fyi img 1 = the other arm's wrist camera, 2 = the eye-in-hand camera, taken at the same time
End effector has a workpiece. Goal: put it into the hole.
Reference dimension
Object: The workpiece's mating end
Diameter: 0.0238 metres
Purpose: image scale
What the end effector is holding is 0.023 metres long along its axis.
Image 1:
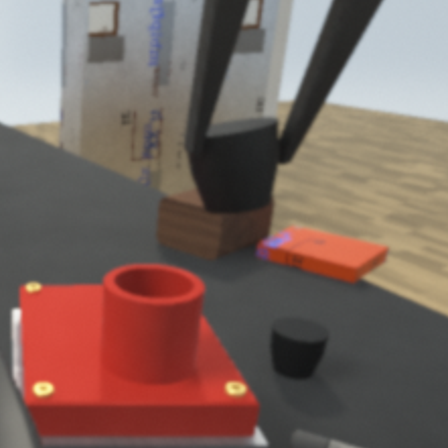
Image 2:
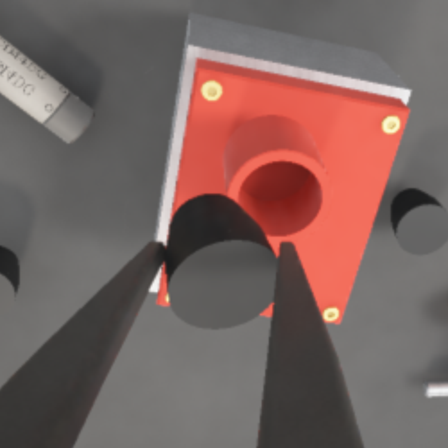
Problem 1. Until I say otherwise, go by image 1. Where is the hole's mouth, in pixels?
[153, 282]
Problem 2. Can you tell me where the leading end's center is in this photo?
[237, 205]
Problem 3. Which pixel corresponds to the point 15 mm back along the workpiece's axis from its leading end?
[232, 154]
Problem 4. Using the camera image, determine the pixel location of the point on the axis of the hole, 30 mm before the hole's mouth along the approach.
[161, 189]
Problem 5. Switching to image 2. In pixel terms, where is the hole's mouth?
[280, 199]
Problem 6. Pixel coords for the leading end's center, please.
[207, 224]
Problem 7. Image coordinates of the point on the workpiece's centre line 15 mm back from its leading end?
[219, 263]
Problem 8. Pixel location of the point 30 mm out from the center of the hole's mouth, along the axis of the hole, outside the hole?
[294, 255]
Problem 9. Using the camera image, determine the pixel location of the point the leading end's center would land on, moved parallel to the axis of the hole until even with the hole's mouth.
[206, 178]
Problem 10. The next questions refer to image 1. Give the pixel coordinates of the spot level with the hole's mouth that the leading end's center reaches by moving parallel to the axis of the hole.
[226, 285]
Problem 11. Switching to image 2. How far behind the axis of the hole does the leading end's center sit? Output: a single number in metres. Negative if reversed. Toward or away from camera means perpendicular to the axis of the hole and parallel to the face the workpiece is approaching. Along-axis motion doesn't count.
-0.0098
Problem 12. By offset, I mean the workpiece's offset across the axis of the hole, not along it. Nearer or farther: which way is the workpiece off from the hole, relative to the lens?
Nearer
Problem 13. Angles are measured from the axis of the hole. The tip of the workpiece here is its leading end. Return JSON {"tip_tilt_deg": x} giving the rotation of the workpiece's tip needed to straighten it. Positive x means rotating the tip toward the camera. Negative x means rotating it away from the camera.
{"tip_tilt_deg": -8}
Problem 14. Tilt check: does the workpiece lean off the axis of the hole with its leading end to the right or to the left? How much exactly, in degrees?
Left, 8 degrees
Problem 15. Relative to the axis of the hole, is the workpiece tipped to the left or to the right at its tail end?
Right
